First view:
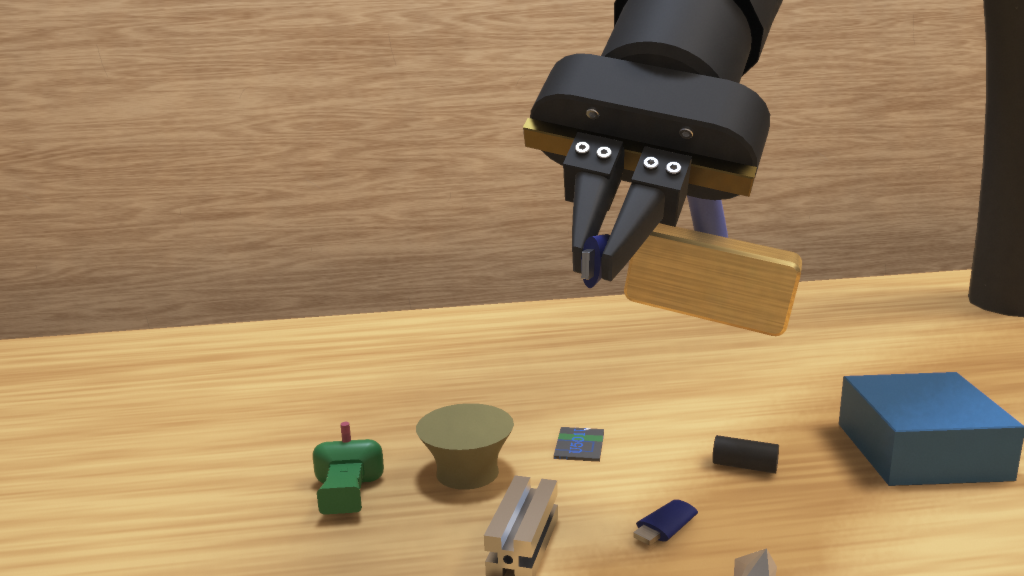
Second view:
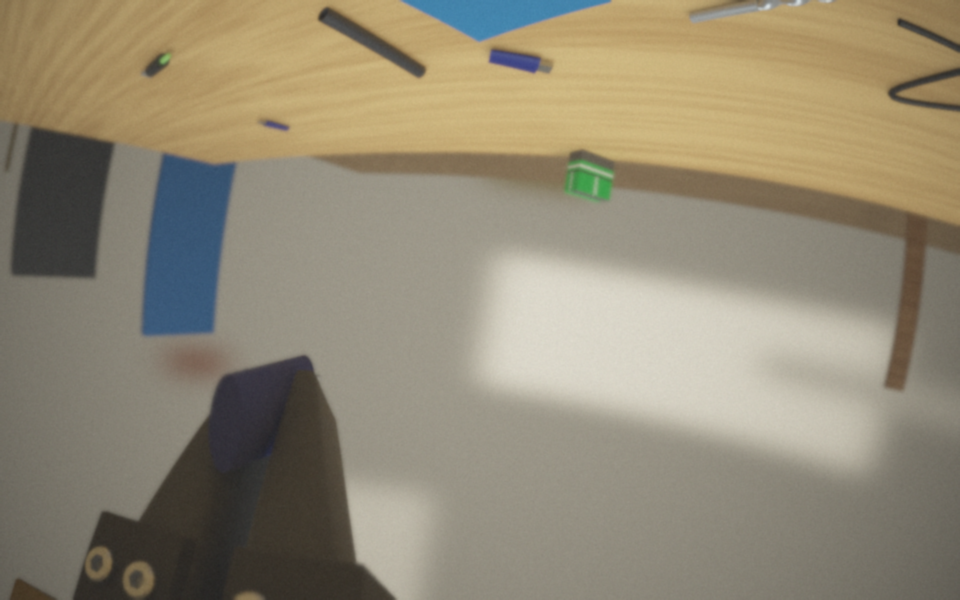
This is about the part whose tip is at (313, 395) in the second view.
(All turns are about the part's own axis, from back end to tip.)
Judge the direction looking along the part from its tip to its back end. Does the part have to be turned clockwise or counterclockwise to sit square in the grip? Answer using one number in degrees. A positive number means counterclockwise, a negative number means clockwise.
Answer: -11
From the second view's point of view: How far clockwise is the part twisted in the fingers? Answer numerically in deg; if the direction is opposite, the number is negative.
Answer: 11
